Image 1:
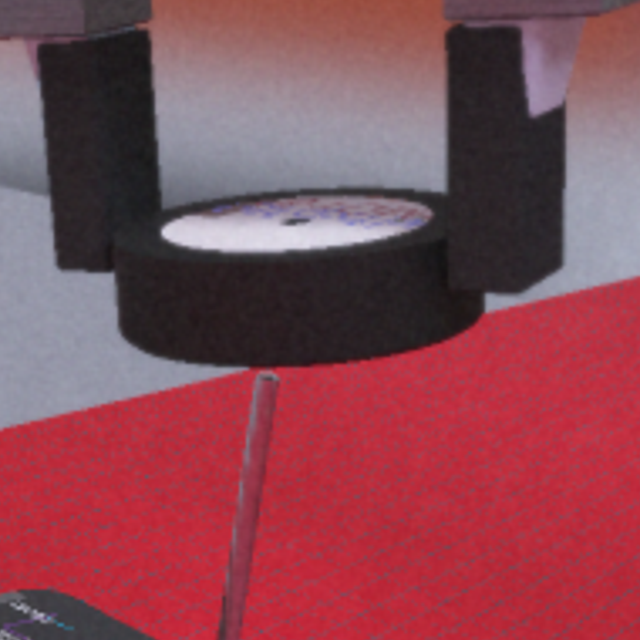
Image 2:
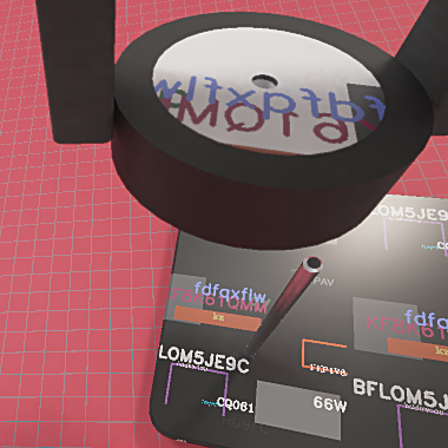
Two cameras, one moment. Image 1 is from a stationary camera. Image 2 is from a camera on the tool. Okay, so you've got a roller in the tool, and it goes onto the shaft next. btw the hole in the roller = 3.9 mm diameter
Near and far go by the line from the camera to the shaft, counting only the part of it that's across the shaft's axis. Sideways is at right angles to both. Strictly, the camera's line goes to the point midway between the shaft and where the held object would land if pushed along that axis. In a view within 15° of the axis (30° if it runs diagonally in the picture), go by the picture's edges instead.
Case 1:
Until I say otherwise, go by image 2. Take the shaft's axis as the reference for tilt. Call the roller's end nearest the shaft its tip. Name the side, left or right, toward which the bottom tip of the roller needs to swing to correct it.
right
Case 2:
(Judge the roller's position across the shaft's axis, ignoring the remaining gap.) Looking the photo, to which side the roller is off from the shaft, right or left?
Left
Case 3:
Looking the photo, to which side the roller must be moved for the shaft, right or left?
Right
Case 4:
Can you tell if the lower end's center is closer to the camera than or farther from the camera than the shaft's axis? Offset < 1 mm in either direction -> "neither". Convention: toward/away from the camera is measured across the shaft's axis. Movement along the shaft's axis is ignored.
farther
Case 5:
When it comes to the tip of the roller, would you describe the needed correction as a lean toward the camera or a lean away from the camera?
Away
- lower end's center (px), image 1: (299, 320)
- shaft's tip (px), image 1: (268, 373)
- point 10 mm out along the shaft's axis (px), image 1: (279, 303)
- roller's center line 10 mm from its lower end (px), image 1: (296, 241)
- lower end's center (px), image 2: (240, 150)
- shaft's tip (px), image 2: (313, 262)
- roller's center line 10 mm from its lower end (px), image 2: (259, 97)
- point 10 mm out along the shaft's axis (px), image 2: (335, 233)
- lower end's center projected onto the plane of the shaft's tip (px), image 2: (229, 194)
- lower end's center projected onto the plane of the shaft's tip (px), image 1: (285, 412)
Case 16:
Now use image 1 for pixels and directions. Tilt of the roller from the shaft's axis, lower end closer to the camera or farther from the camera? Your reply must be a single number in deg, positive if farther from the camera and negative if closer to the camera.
3.0
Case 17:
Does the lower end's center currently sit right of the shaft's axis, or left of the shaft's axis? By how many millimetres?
3.0 mm right
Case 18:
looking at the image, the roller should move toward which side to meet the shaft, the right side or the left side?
the left side
